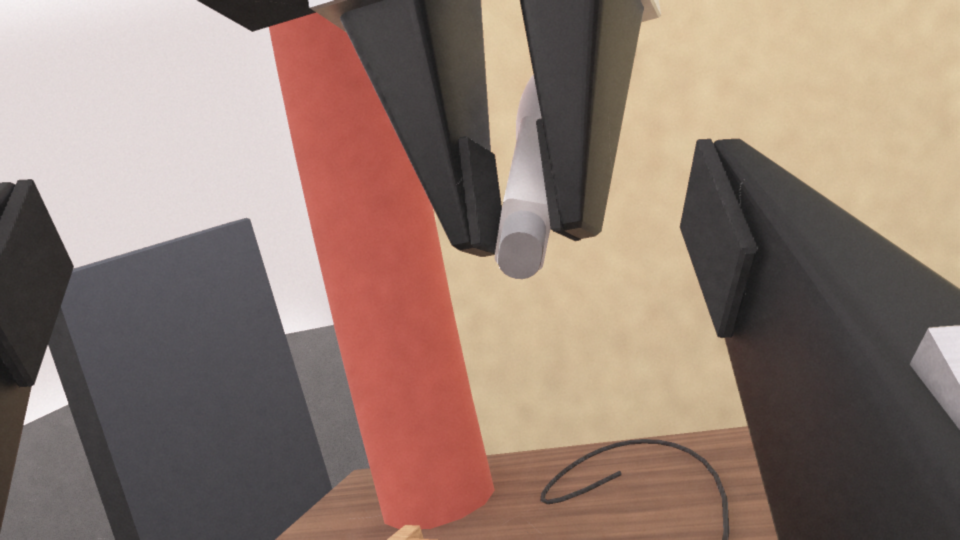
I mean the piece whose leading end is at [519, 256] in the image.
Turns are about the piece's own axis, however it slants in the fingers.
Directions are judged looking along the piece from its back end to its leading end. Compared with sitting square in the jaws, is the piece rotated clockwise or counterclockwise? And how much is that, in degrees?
counterclockwise, 26 degrees
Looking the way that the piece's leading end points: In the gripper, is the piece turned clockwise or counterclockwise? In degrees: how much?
counterclockwise, 26 degrees
